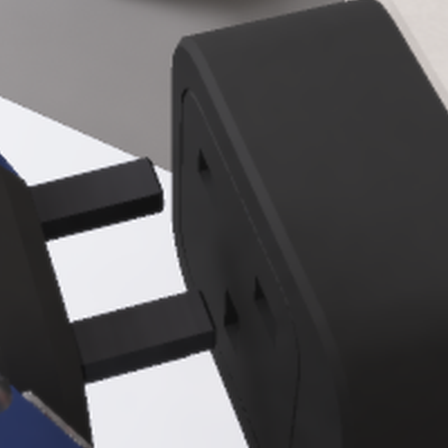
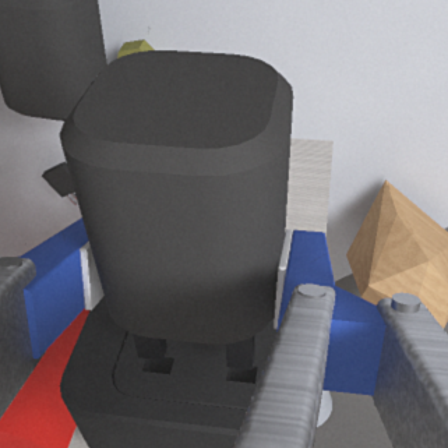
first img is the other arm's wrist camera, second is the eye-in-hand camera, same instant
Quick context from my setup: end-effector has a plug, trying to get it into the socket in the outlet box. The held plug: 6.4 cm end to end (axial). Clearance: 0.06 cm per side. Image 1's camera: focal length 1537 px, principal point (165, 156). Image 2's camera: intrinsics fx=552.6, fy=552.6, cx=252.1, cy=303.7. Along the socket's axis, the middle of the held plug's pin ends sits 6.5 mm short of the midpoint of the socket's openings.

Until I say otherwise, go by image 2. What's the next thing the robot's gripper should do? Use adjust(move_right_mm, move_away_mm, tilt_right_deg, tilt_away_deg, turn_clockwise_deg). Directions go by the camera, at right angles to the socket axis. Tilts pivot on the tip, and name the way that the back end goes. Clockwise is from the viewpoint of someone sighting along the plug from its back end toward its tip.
adjust(0.4, 1.4, -2, -2, 1)
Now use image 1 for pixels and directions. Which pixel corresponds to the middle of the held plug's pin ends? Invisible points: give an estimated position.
(185, 293)
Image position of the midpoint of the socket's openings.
(233, 288)
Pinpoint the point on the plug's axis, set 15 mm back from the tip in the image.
(72, 323)
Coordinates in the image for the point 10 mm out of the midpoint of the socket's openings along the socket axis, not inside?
(159, 307)
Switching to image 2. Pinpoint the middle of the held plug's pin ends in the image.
(203, 329)
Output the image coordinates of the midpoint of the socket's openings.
(207, 339)
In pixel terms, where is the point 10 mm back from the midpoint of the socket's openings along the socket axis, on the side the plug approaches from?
(203, 316)
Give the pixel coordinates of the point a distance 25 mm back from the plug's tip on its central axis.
(196, 257)
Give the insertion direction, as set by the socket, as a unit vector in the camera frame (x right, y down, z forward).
[0.02, 0.65, 0.76]
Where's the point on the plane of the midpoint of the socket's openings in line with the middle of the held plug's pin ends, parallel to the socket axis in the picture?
(206, 344)
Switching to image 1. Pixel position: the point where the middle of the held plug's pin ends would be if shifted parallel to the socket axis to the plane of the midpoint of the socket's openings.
(233, 281)
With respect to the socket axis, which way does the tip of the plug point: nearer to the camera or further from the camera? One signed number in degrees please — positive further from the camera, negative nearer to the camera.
-2
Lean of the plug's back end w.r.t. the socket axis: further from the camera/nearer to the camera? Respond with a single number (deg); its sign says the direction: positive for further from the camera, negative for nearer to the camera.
2
